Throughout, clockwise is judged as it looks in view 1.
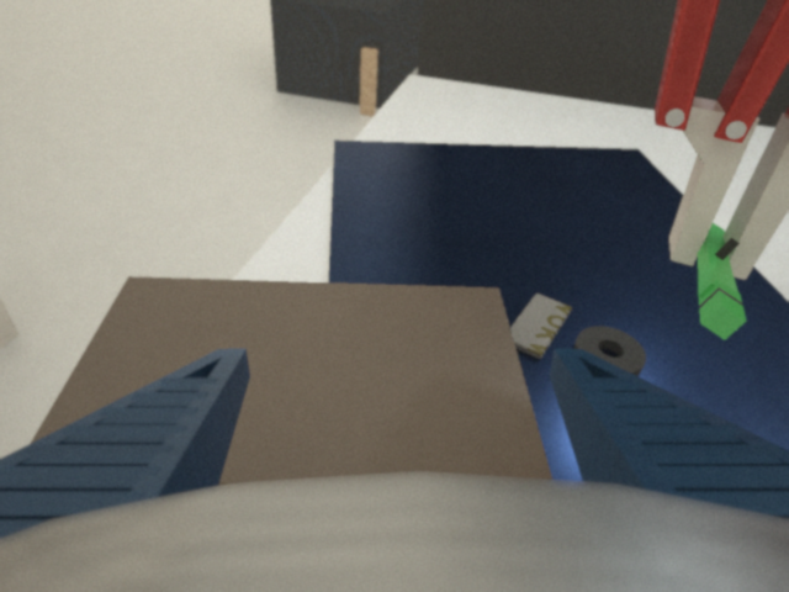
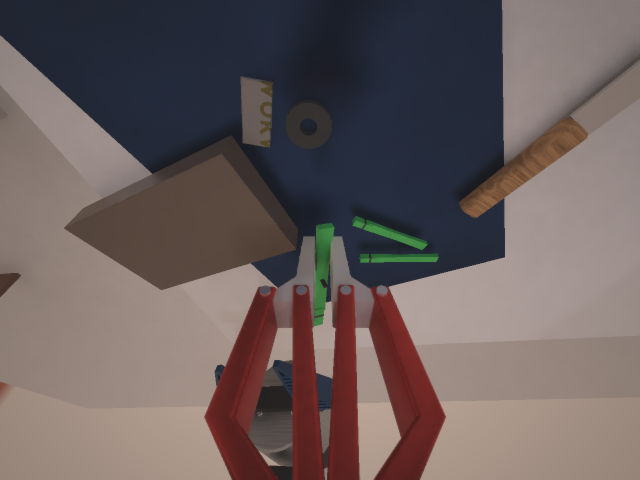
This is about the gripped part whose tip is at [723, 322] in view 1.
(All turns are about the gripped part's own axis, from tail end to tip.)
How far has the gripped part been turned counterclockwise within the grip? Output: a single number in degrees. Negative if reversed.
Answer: -20
